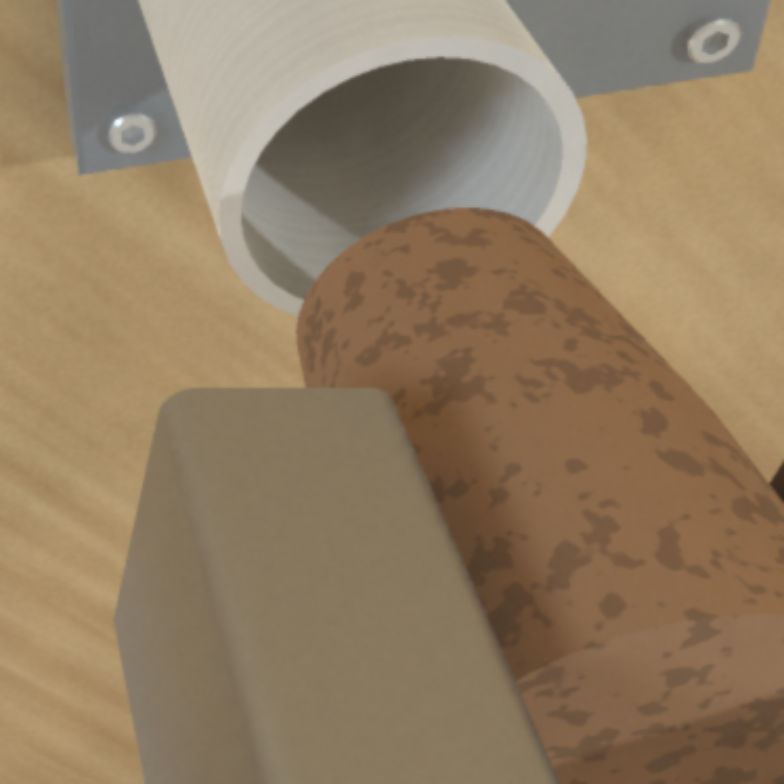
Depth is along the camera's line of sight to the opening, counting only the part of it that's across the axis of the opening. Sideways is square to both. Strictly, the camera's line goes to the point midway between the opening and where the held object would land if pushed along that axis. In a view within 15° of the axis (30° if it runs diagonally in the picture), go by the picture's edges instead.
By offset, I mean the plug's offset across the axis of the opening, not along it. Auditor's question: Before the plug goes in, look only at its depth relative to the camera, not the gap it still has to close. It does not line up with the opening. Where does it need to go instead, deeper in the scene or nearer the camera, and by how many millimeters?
Nearer the camera, 1.9 mm
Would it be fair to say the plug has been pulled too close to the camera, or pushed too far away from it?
pushed
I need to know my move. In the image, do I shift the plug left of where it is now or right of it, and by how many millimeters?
Right of it, 1.7 mm
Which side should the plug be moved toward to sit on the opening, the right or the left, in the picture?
right
